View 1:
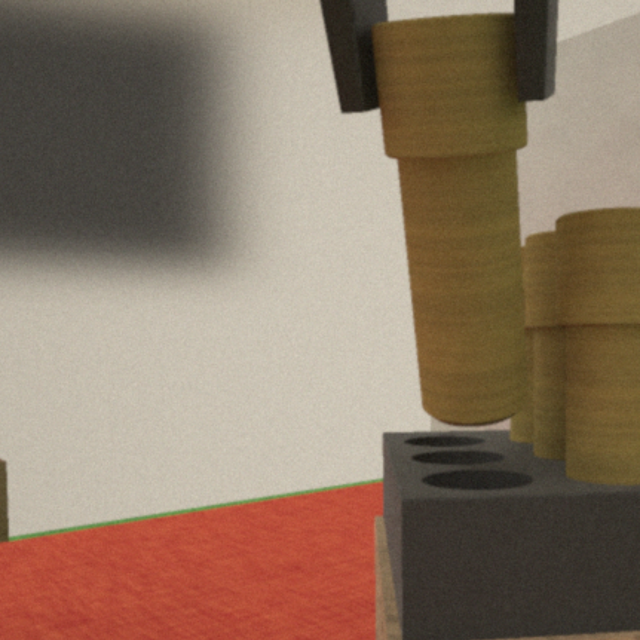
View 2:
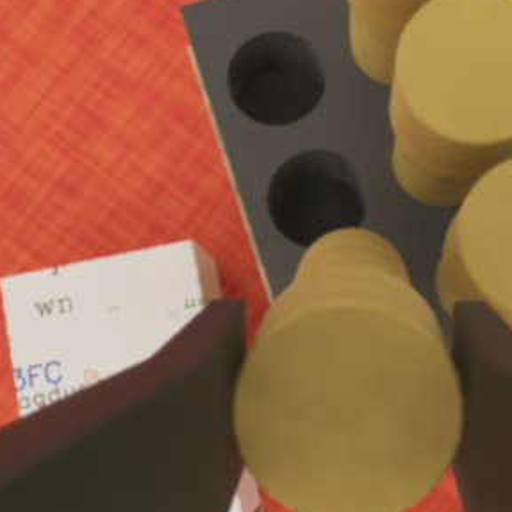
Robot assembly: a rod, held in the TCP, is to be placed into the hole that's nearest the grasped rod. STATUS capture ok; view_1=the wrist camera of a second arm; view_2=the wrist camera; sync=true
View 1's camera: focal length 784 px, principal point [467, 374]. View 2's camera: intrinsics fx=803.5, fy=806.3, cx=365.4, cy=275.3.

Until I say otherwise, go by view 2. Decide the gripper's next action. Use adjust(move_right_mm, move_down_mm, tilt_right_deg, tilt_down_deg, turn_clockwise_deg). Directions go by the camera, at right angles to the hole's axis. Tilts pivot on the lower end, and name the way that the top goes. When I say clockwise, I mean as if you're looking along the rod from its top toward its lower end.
adjust(1.9, 8.2, 0, -19, 0)
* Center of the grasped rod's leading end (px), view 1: [475, 407]
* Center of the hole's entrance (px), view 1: [477, 479]
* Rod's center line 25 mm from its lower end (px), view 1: [467, 301]
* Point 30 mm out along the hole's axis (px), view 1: [477, 340]
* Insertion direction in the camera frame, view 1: [0.00, 1.00, 0.05]
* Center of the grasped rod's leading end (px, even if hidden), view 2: [352, 281]
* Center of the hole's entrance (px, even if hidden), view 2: [360, 324]
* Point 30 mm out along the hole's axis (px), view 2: [361, 312]
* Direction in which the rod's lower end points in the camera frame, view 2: [-0.01, -0.20, 0.98]
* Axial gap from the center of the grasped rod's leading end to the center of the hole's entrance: 14.8 mm
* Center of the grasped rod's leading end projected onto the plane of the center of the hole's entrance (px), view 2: [352, 289]
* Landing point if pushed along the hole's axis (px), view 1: [475, 472]

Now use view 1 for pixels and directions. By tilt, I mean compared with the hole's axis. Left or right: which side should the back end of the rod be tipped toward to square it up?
Right
